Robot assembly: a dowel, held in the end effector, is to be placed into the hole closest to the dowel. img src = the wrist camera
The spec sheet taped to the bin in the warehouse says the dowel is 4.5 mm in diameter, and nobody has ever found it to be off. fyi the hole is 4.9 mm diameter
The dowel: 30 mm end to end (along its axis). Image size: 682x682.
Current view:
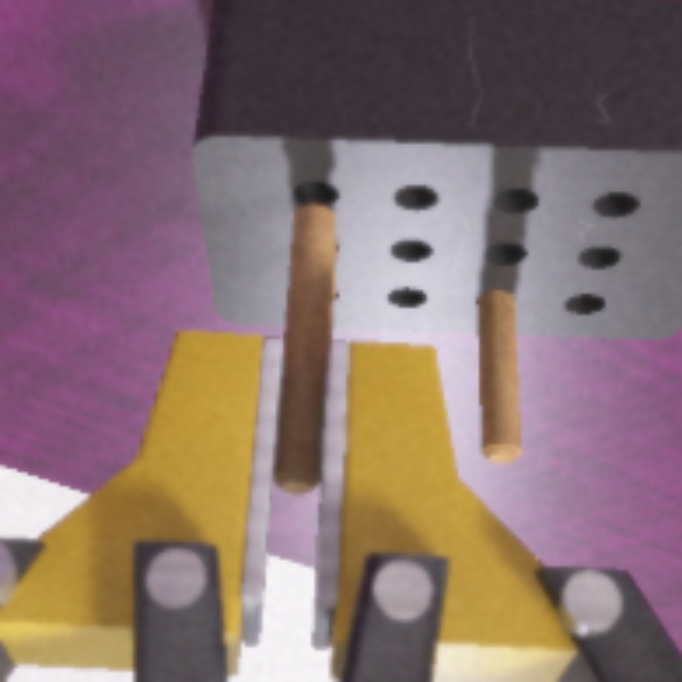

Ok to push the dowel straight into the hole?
Yes. It's lined up and straight, so push it straight in.

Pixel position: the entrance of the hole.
(316, 194)

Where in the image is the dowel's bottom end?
(315, 210)

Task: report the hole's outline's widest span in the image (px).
46 px

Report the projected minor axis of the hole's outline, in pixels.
26 px

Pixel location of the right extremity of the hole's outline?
(339, 195)

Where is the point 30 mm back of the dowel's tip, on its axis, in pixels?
(296, 487)

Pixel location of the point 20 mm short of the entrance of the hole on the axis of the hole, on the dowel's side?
(304, 365)

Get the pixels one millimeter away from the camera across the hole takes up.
5.3

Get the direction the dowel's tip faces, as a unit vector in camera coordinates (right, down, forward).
[0.03, -0.79, 0.61]

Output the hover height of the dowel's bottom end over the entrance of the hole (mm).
2.0 mm

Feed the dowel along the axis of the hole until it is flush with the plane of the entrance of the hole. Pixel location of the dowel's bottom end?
(316, 195)
